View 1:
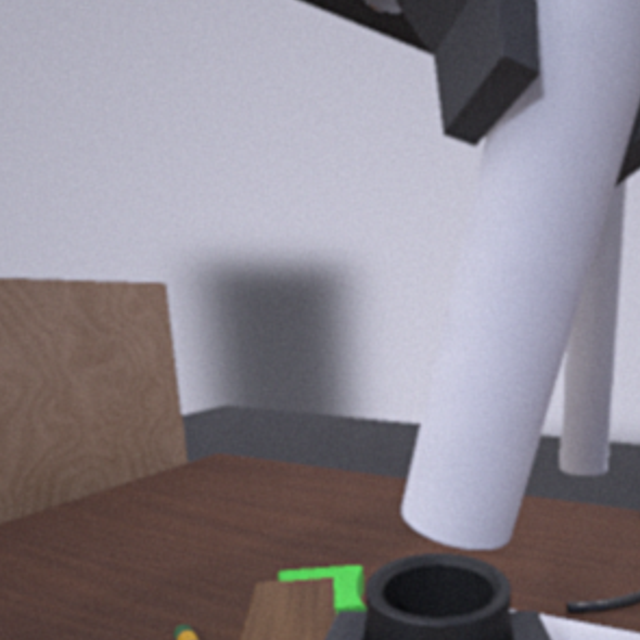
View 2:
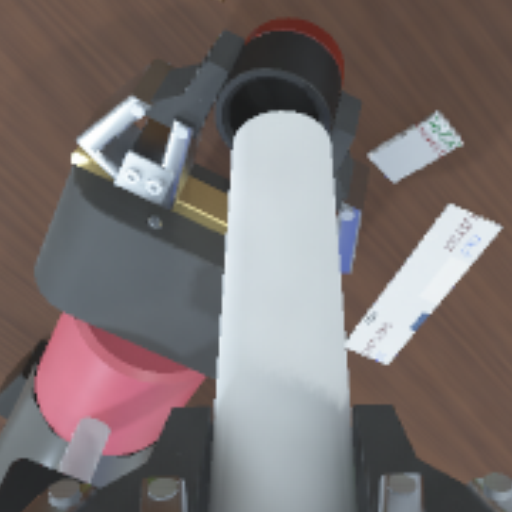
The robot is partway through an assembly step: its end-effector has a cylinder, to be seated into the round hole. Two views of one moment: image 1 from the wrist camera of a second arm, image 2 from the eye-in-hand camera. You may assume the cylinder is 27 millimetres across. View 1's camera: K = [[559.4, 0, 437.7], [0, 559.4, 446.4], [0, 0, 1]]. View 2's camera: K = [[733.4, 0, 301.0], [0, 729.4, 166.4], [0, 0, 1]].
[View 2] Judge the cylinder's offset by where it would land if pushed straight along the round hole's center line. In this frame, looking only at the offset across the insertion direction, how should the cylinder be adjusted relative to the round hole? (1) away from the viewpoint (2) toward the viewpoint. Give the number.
1
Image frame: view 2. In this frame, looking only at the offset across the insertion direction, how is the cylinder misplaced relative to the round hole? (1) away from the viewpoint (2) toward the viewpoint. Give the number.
2
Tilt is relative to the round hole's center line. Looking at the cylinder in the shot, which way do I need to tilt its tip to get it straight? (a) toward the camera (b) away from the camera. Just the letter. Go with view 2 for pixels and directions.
b
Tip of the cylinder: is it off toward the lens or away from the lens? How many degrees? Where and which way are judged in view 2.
Toward the lens, 6°
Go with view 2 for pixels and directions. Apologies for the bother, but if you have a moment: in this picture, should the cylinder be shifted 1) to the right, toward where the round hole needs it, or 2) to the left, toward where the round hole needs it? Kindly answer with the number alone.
2
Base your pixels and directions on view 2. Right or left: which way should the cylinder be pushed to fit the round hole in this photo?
It should be pushed to the left.
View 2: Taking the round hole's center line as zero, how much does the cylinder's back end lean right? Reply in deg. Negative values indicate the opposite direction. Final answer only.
12
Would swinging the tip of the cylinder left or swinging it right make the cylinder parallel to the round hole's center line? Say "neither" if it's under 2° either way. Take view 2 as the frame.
right
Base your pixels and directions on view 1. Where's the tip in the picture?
(456, 520)
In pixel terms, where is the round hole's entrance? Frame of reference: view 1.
(438, 583)
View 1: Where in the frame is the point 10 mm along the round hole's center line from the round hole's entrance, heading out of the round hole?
(438, 545)
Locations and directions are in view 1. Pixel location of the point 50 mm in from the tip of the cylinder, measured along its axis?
(510, 314)
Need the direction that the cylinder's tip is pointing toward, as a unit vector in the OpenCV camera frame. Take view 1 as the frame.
[-0.22, 0.93, 0.30]
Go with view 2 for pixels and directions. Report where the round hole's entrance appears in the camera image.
(272, 122)
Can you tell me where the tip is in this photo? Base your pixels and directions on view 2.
(282, 148)
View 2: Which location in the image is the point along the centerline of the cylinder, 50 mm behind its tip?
(282, 297)
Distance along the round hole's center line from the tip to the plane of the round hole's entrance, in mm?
15.0 mm
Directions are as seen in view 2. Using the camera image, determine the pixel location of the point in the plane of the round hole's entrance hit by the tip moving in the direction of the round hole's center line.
(291, 120)
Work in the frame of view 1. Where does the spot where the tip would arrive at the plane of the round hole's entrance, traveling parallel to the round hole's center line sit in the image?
(455, 576)
